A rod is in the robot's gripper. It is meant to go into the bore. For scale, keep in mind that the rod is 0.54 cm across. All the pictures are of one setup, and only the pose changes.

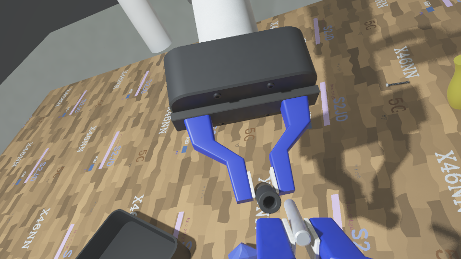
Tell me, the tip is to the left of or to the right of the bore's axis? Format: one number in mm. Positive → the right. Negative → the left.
6
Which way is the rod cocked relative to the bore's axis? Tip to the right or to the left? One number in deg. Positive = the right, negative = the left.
6

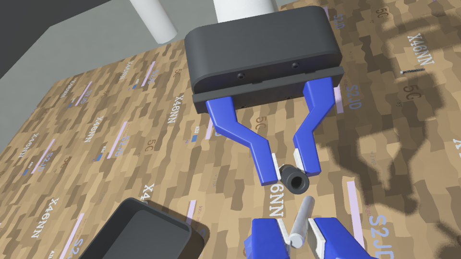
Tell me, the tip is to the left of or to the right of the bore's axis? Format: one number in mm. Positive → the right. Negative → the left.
0
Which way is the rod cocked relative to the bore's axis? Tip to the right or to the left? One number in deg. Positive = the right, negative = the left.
20

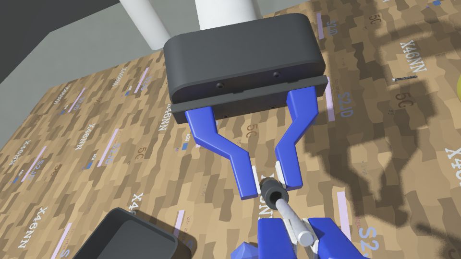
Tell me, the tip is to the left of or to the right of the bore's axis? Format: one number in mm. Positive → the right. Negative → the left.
0
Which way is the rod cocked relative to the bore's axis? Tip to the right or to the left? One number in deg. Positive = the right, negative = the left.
0

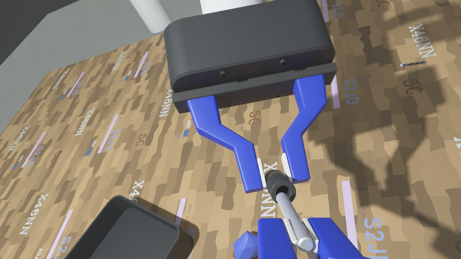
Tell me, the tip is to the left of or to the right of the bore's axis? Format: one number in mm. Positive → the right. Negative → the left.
-2
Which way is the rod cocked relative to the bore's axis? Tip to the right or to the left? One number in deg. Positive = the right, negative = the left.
0

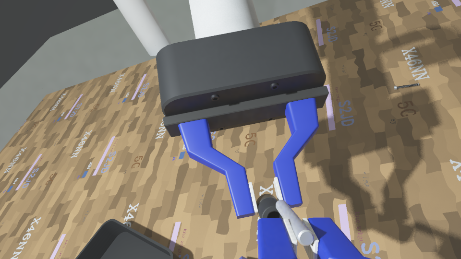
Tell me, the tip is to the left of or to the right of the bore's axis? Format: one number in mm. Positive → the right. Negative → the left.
3
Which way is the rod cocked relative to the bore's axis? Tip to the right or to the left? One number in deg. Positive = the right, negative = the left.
0

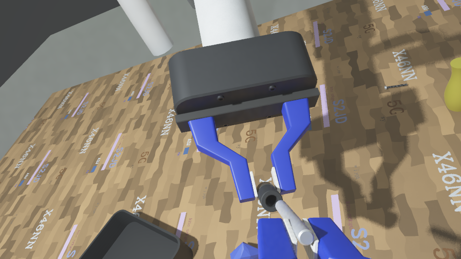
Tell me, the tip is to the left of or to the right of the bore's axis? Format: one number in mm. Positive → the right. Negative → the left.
0
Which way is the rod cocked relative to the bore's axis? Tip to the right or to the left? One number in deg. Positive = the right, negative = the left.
0

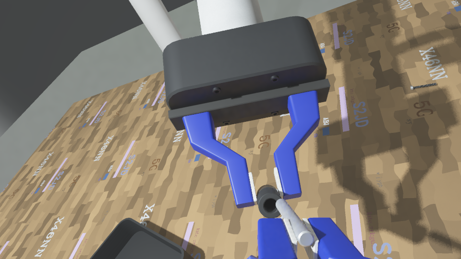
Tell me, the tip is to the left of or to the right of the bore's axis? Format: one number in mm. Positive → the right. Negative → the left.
4
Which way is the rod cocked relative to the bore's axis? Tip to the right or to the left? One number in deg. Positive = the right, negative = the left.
-4
